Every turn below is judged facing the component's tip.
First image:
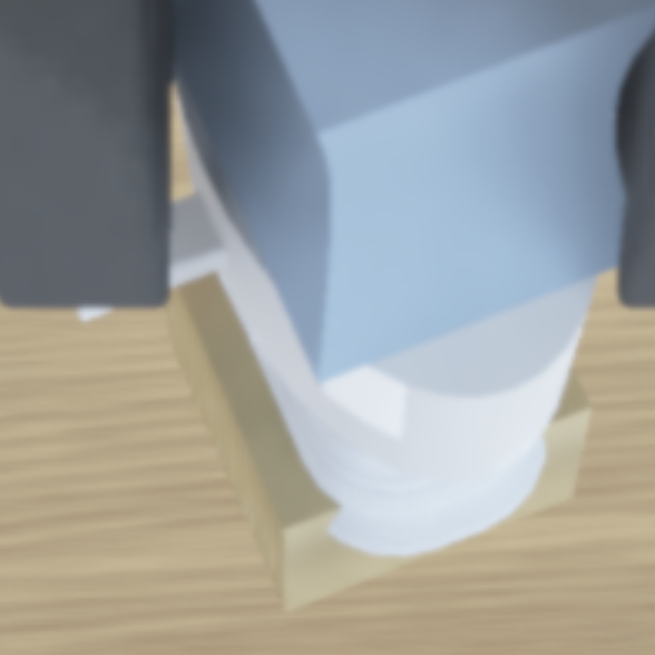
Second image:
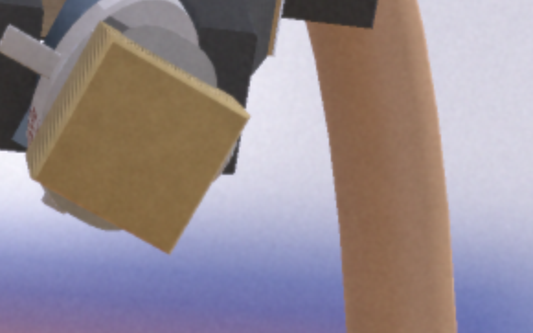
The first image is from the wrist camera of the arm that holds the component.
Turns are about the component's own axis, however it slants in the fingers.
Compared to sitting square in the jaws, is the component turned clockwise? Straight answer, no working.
yes
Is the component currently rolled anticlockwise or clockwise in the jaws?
clockwise
